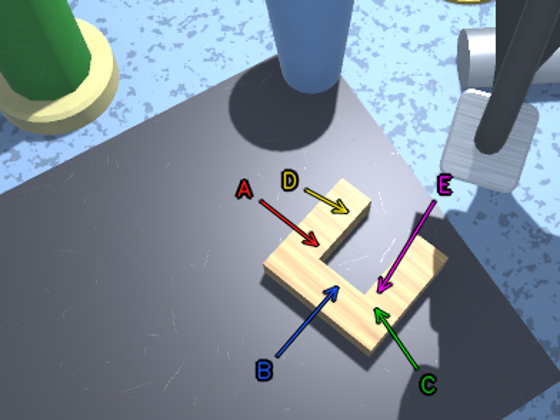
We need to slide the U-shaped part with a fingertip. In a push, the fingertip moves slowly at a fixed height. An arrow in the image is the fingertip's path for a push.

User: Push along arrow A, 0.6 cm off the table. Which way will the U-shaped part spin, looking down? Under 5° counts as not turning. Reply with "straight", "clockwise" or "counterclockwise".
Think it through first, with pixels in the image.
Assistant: The push goes from [261, 201] to [316, 244].
In the image, it goes mostly right.
The center of mass is at [350, 270].
The push's line passes through the center of mass.
Pushing right, through the center of mass, slides it with almost no turn.
Answer: straight
